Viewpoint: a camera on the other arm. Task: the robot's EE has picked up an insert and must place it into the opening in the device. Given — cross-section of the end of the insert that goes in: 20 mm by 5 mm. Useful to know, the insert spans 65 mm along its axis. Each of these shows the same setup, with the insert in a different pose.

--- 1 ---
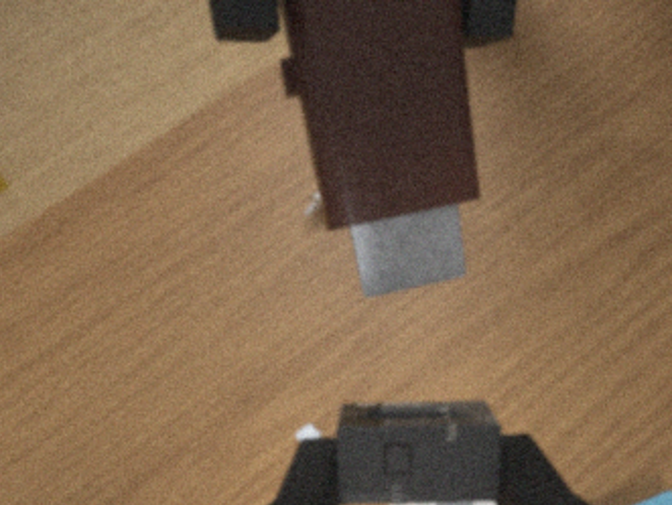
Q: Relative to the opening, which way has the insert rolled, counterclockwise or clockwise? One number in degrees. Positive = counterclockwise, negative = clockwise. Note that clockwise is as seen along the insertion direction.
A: 10

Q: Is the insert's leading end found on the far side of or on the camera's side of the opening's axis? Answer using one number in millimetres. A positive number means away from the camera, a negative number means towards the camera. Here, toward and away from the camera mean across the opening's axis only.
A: 3.4
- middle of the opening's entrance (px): (414, 413)

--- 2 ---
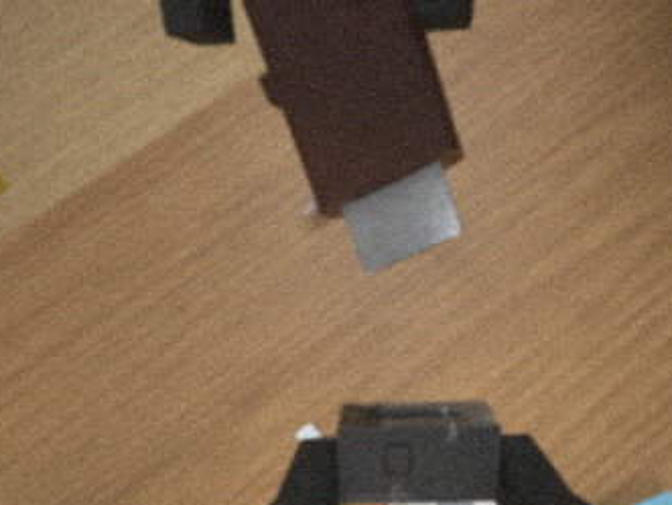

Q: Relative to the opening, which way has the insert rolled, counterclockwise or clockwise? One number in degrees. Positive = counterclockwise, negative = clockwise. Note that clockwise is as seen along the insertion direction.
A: -15

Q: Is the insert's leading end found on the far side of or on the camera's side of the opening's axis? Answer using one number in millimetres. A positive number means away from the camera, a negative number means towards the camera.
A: 6.2
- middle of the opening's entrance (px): (414, 413)

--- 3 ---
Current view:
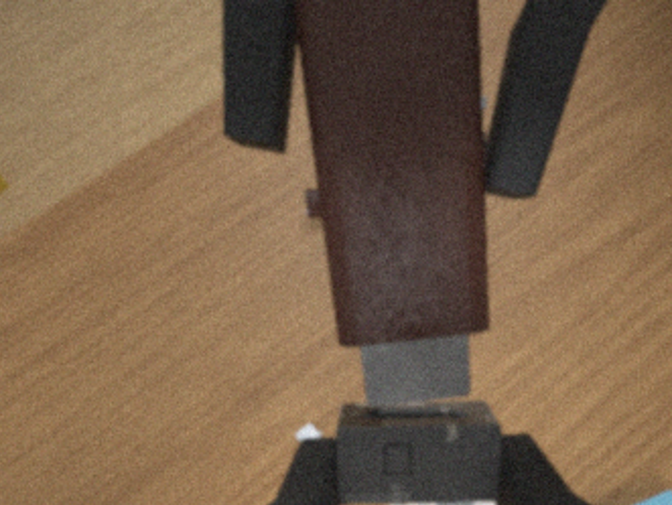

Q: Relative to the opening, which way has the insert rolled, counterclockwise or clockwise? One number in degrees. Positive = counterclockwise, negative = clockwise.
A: 0

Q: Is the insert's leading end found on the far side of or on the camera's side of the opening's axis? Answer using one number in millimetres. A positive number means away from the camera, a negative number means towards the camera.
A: -2.7
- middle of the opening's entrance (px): (414, 413)

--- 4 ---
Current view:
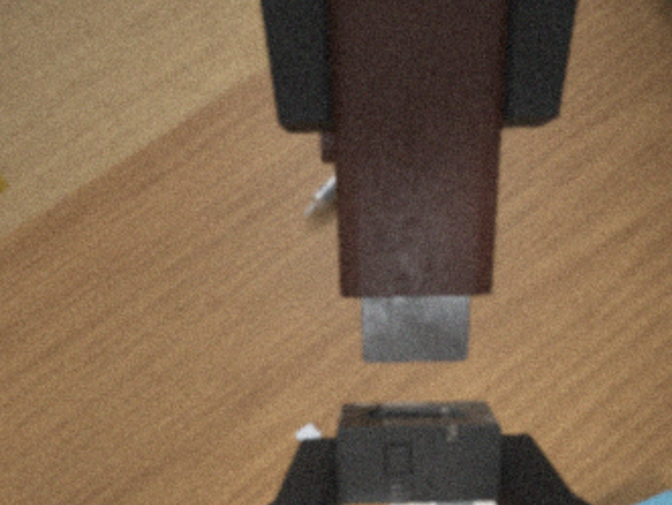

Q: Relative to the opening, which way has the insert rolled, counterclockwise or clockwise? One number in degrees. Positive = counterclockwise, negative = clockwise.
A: 0

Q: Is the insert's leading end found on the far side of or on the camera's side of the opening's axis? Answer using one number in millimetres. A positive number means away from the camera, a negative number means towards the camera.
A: 0.0
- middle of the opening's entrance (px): (414, 413)

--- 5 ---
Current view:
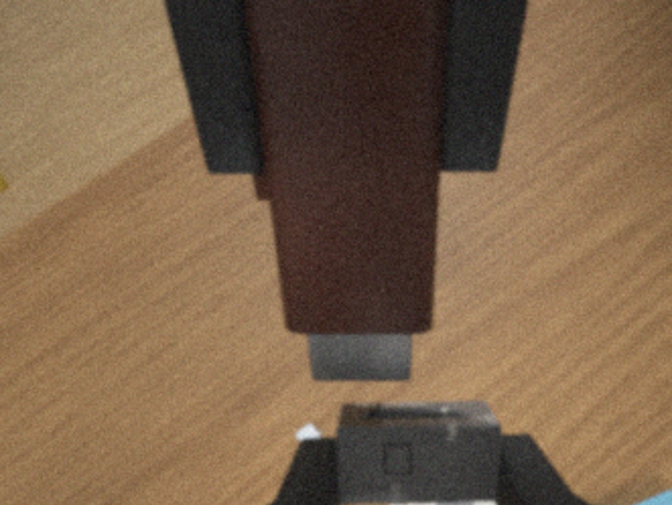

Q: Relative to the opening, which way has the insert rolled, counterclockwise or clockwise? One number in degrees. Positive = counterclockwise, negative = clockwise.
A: -3

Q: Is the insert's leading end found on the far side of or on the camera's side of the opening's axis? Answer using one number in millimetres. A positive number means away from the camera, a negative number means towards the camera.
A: 4.0
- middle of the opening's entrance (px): (414, 413)

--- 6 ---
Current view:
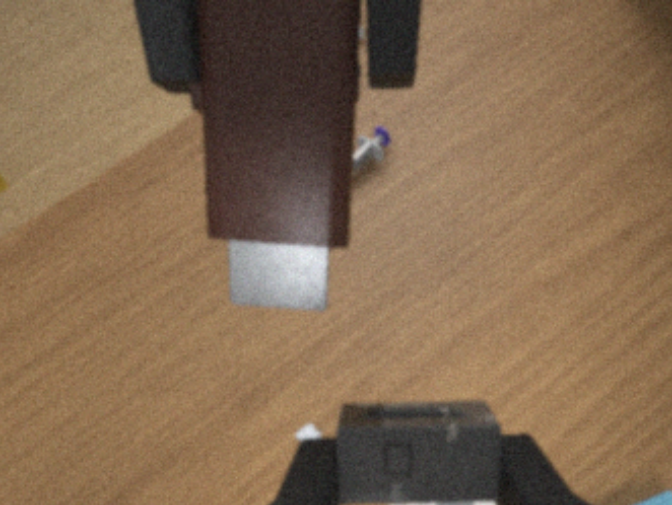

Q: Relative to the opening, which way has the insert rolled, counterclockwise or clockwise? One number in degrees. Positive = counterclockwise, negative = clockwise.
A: 0

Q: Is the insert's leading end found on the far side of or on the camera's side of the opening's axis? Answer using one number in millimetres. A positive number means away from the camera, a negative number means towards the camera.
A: 15.7
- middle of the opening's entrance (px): (414, 413)

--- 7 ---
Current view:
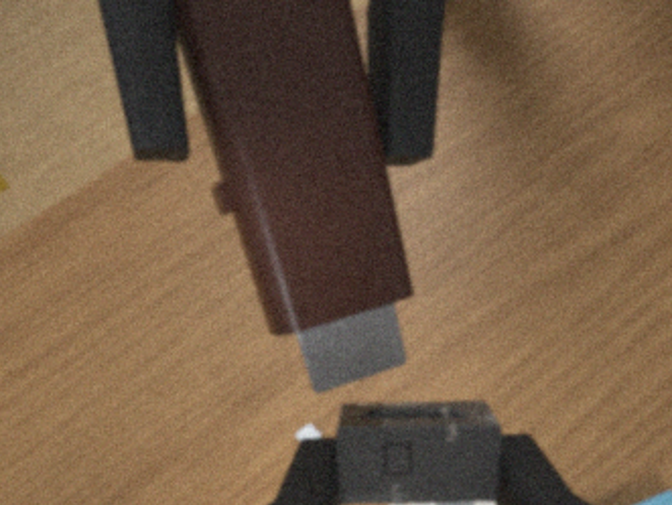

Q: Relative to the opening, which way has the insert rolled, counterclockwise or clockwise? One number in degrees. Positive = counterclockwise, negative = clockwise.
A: 22

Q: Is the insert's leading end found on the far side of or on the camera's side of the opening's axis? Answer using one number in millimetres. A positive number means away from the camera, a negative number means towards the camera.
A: 0.7
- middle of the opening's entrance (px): (414, 413)

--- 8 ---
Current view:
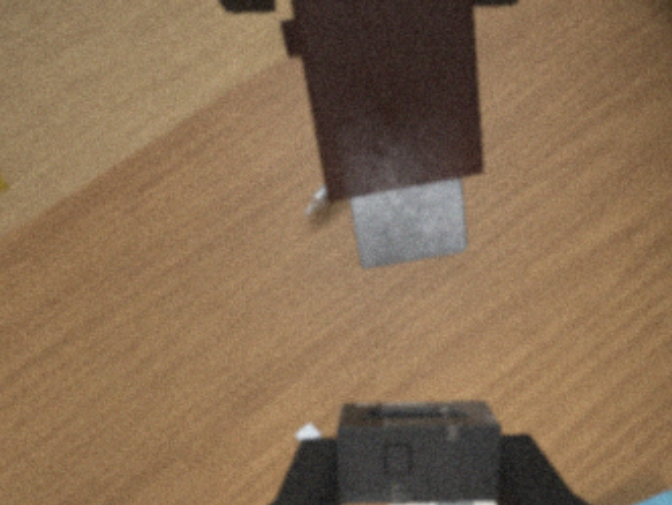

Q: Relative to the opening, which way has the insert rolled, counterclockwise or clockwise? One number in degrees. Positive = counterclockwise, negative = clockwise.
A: 0

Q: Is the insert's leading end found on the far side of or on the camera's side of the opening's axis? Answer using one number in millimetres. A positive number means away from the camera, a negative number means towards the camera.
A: 4.6
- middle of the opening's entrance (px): (414, 413)
